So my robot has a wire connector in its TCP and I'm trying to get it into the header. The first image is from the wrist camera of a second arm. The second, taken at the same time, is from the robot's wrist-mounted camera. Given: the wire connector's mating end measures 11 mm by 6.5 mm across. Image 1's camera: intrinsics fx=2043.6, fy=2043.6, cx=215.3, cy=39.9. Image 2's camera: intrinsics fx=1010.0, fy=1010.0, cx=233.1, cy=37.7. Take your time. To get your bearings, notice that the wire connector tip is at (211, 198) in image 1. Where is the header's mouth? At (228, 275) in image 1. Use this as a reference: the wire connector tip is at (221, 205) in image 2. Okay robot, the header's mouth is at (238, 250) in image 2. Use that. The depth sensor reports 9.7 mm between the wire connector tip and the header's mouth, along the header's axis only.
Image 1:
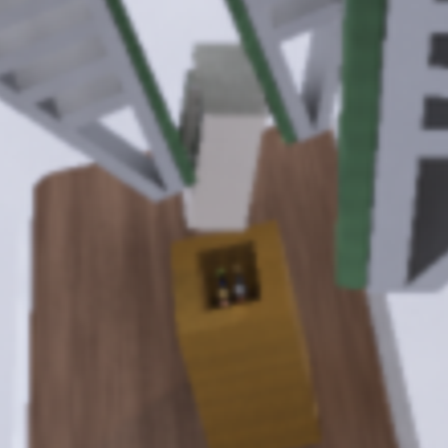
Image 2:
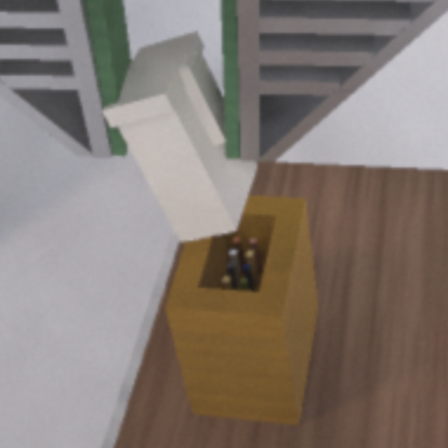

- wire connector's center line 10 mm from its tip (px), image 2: (182, 130)
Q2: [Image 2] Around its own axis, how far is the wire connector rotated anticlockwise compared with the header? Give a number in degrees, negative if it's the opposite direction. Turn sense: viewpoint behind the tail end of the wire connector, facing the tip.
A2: 1
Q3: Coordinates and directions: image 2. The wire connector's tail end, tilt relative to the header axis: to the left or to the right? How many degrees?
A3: left, 14°
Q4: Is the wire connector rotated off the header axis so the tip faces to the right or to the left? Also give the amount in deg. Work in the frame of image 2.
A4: right, 14°
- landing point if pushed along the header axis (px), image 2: (232, 265)
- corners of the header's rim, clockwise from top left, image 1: (196, 252), (253, 240), (261, 300), (201, 312)
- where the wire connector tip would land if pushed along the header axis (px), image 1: (228, 263)
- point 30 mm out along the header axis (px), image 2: (199, 41)
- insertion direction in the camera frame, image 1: [0.21, 0.83, 0.51]
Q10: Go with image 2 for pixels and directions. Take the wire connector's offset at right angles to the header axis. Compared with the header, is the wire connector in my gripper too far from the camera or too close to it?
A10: It's too close to the camera.
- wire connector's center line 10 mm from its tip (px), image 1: (222, 131)
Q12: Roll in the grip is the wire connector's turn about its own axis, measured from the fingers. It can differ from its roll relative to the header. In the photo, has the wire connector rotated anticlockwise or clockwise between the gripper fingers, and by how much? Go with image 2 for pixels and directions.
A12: It has rotated 11° clockwise between the fingers.
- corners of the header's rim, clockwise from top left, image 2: (219, 212), (276, 215), (259, 292), (197, 287)
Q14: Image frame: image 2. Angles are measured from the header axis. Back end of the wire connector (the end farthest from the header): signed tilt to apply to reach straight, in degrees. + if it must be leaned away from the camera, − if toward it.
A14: -14°
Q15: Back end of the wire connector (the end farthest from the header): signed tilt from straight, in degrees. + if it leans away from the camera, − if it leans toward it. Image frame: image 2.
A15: 14°
